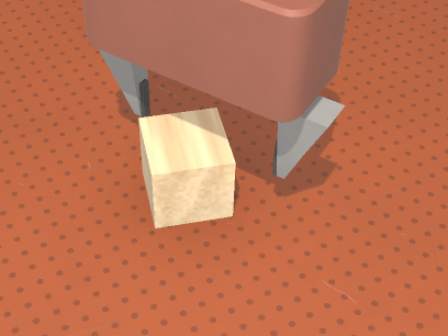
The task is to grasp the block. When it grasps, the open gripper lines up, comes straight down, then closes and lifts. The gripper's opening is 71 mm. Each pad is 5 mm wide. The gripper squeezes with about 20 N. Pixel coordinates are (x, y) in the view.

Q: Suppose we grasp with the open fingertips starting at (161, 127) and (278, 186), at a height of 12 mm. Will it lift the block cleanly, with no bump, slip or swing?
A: No.
